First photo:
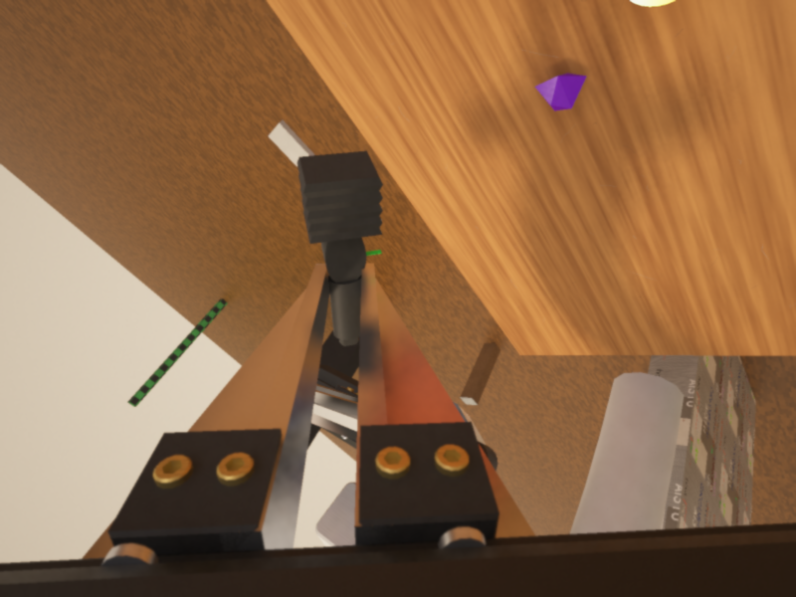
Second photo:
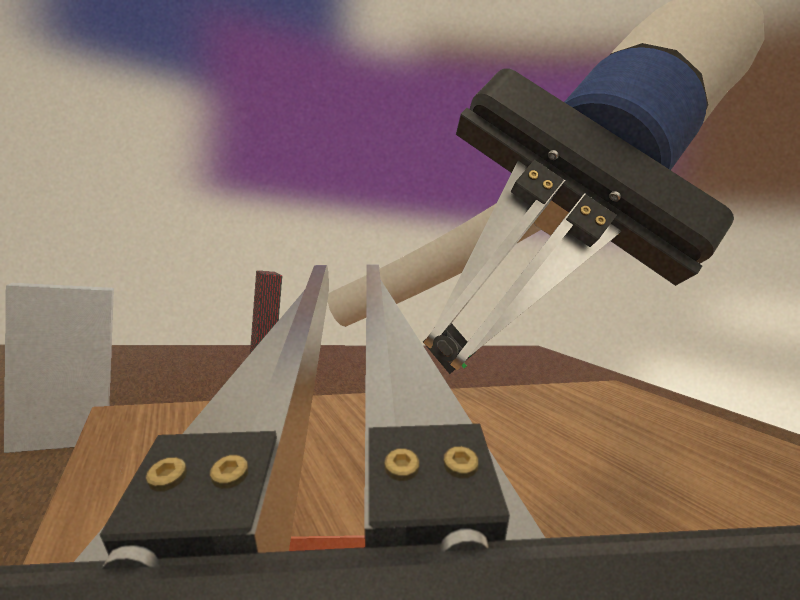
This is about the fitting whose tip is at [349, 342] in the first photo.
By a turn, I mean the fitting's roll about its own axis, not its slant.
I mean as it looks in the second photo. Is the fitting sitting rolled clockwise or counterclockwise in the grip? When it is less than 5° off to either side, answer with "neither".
clockwise
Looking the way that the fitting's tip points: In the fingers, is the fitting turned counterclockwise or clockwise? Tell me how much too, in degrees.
counterclockwise, 12°
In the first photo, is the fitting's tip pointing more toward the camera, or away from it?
away
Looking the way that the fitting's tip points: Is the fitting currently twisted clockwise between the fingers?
no
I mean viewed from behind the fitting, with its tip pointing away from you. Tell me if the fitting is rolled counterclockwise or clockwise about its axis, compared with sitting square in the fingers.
counterclockwise
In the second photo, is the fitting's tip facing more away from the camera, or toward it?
toward
